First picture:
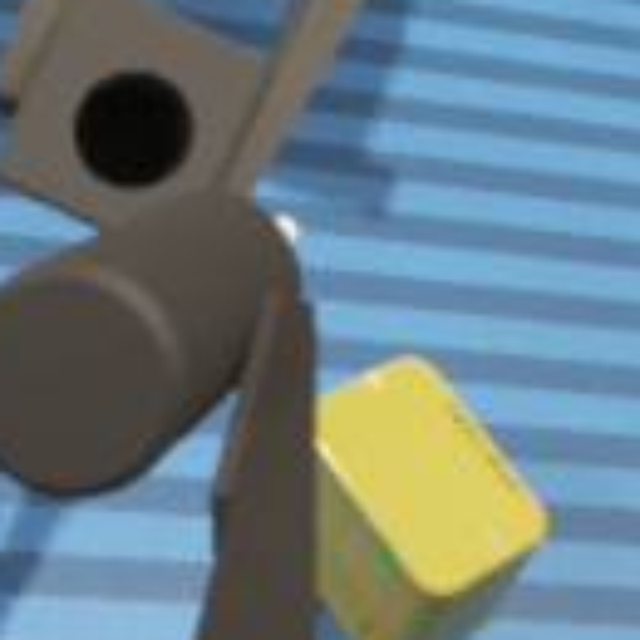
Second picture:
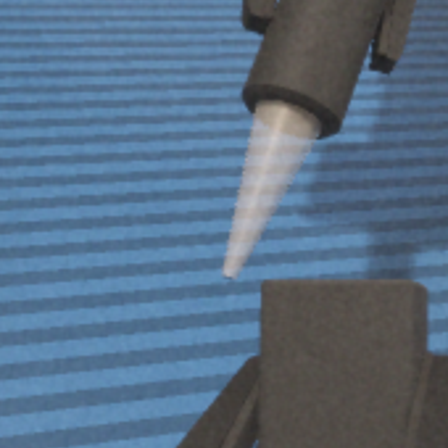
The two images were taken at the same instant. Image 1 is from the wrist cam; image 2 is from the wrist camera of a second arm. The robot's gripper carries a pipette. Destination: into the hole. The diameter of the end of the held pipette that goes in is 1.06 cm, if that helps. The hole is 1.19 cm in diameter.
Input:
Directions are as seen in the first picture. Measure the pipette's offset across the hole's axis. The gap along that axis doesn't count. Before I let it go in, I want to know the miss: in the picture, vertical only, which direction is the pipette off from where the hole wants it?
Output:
Down
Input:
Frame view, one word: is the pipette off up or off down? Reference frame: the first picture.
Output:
down
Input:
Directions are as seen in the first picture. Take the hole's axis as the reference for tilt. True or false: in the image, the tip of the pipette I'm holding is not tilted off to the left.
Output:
True
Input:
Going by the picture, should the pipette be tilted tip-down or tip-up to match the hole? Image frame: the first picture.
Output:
tip-down
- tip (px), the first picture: (286,230)
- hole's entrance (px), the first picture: (134,129)
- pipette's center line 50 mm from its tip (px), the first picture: (130,338)
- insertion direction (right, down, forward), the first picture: [-0.21, 0.10, 0.97]
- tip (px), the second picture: (228,278)
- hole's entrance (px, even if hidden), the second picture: (347,282)
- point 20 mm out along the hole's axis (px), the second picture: (350,147)
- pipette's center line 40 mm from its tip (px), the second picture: (314,51)
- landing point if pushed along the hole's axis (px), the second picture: (228,283)
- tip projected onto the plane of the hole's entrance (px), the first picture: (286,230)
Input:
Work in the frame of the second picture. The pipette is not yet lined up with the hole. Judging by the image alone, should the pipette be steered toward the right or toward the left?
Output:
Toward the right
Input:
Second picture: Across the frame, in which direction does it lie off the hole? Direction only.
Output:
left
